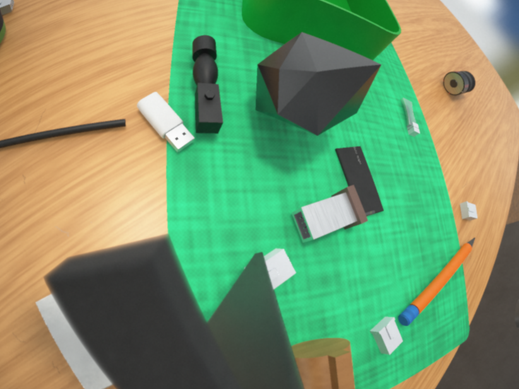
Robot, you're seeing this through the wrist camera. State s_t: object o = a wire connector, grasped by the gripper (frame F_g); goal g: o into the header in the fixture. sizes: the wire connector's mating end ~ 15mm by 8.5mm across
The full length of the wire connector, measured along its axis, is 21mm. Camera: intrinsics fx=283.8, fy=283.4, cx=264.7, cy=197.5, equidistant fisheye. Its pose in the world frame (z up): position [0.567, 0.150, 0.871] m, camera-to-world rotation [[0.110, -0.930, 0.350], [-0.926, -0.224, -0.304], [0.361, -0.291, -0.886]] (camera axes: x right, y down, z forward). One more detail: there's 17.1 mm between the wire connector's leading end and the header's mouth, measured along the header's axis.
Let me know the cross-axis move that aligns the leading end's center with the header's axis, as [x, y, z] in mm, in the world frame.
[12.8, 7.0, -0.1]

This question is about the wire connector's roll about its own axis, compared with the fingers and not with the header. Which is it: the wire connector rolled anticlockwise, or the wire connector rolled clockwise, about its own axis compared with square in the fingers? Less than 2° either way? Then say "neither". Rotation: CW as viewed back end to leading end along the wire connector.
anticlockwise

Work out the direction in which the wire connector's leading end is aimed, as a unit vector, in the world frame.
[0.65, -0.76, 0.02]

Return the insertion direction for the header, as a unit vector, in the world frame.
[0.48, -0.88, 0.00]

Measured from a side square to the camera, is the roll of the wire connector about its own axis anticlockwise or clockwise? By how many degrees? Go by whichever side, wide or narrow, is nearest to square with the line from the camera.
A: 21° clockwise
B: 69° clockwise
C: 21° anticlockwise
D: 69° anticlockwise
A

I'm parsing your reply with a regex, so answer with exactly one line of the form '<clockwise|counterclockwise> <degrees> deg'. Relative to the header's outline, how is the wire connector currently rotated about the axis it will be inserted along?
clockwise 11 deg

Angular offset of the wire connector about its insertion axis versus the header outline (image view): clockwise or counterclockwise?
clockwise

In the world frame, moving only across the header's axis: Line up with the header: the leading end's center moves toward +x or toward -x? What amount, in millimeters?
+x, 12.8 mm

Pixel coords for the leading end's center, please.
(286, 260)

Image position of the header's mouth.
(302, 225)

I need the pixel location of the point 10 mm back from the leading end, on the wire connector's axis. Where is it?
(271, 270)

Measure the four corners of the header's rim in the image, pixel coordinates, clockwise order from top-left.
(293, 214), (300, 211), (310, 236), (303, 239)

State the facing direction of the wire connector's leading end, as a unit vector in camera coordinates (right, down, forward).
[0.78, -0.44, 0.44]

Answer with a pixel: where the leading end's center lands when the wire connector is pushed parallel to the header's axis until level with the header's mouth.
(311, 249)

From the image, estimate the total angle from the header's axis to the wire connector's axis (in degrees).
12°
